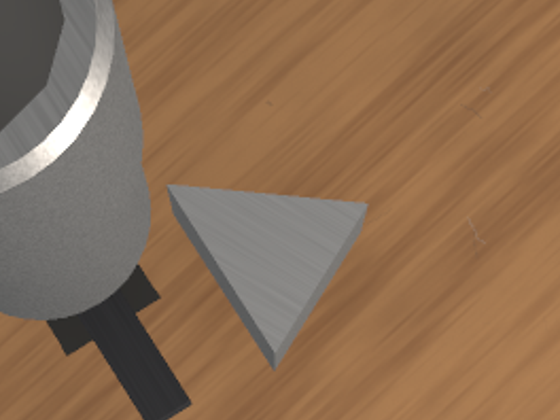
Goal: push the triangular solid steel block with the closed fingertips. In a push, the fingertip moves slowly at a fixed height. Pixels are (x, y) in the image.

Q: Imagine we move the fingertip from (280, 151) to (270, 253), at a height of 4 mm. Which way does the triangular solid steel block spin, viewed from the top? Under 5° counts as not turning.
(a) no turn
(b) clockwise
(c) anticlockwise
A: a
